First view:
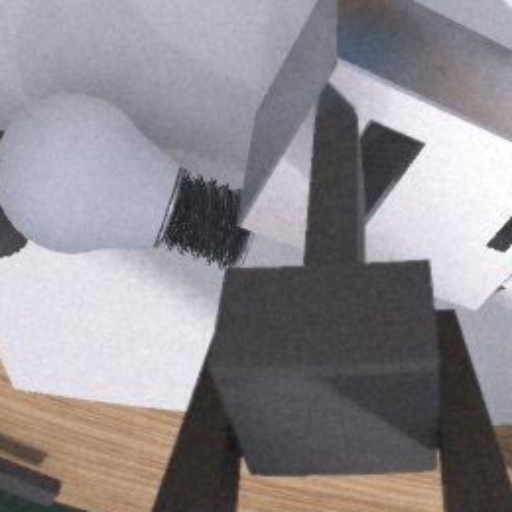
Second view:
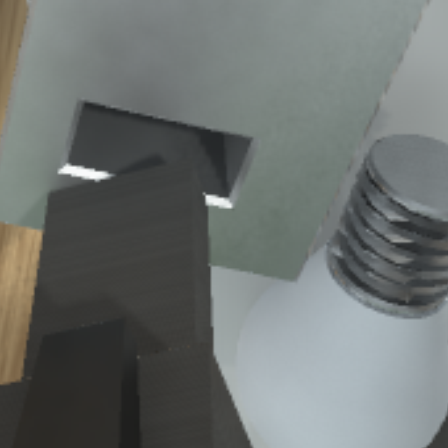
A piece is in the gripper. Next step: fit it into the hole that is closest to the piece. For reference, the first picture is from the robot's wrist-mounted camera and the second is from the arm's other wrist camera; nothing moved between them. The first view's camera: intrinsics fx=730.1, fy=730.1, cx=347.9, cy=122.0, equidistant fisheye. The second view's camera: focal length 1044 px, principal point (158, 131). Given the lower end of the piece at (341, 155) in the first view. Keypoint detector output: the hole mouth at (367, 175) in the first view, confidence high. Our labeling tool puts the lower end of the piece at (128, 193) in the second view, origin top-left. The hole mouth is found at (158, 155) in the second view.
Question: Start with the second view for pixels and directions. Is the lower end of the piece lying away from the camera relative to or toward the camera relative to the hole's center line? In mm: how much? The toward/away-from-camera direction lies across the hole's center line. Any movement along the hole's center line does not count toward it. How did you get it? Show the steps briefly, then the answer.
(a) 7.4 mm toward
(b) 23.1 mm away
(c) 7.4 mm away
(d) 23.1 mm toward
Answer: The second view: leading end at (128, 193), hole at (158, 155)
The first view: leading end at (341, 155), hole at (367, 175)
Let g be the gap along the axis, d the offset away from the second view's camera, and s the offset to the right in the second view
s ≈ -4.5 mm
In the second view it looks 6.0 mm out along the axis: 0.6 g + 0.8 d + 0.02 s = 6.0
In the first view it looks -4.9 mm out along the axis: 0.64 g - 0.23 d + 0.74 s = -4.9
Solving: g = 0.2 mm, d = 7.4 mm
Answer: c
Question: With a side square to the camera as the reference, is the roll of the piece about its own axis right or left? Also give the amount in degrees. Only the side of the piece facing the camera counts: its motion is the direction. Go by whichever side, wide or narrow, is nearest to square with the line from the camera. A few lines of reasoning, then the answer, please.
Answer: Across its leading end, its midline runs from (64, 208) to (194, 177)
Square to the camera, that would run from (59, 190) to (196, 196)
So it's rolled about 21° left
Answer: 21° left
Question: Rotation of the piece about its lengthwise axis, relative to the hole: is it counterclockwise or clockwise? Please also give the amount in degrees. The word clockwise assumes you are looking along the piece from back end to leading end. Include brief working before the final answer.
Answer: Across its leading end, its midline runs from (64, 208) to (194, 177)
Matched to the hole, that would run from (61, 179) to (194, 207)
So it's rolled about 32° counterclockwise
Answer: 32° counterclockwise
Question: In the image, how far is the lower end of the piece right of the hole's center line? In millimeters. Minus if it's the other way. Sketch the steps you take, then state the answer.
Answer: Leading end at (128, 193), hole at (158, 155)
Gap along the axis ≈ 0.3 mm
Pushed straight in, it lands at (128, 192)
Its miss has a component of 29.1 px left
Scale that way ≈ 6.4 px/mm
Offset = 29.1 / 6.4 = 4.5 mm
Answer: -4.5
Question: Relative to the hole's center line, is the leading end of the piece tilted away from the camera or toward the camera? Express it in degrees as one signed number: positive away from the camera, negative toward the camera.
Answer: -1
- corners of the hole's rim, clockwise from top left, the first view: (372, 124), (420, 145), (363, 222), (317, 204)
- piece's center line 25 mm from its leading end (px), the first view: (338, 232)
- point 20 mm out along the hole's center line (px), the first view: (369, 236)
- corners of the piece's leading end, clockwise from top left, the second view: (55, 191), (187, 159), (201, 195), (72, 225)
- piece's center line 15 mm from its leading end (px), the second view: (125, 259)
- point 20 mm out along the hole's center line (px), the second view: (157, 242)
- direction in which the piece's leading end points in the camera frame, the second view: [0.01, -0.59, 0.80]
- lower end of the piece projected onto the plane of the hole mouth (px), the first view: (341, 154)
